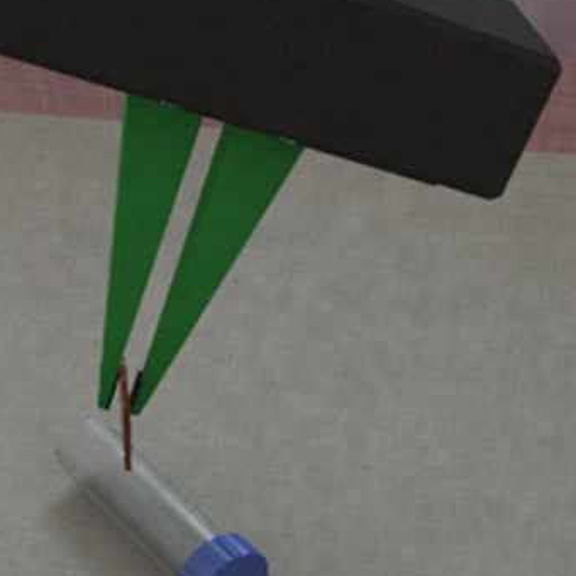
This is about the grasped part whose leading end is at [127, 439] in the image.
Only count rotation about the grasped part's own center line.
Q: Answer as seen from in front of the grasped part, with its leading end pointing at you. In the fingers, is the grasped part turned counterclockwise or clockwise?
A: Counterclockwise
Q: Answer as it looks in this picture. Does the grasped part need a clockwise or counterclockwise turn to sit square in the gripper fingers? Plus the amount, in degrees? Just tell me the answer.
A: Clockwise, 16 deg
